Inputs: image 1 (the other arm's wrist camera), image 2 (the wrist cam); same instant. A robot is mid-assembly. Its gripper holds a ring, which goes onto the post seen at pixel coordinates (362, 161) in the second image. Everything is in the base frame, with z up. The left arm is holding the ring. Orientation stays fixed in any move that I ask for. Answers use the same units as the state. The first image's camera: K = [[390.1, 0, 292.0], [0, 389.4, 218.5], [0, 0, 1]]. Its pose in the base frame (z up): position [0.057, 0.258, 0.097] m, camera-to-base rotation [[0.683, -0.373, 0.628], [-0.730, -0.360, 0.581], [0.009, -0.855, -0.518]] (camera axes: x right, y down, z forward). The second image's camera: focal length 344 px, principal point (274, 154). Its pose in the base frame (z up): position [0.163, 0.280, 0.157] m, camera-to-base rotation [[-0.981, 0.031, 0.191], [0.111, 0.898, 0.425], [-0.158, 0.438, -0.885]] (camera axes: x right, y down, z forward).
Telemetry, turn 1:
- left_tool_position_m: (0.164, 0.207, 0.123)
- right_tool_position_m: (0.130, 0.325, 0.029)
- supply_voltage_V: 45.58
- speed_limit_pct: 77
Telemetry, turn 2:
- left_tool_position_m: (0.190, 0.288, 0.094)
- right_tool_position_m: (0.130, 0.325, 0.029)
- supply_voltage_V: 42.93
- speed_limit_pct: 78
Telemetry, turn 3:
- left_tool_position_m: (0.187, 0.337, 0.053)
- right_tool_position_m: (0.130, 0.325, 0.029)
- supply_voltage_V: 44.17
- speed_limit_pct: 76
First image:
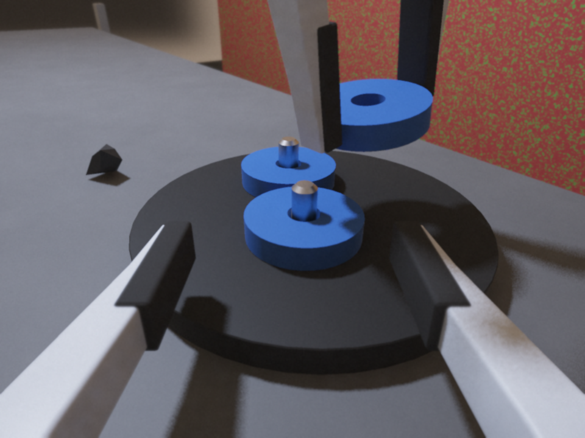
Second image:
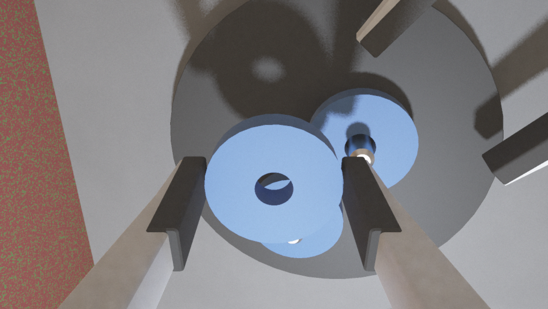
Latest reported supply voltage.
44.17 V
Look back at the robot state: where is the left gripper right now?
(0.187, 0.337, 0.053)
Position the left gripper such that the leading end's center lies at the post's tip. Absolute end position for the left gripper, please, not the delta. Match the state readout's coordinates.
(0.155, 0.341, 0.037)
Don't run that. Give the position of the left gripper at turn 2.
(0.190, 0.288, 0.094)
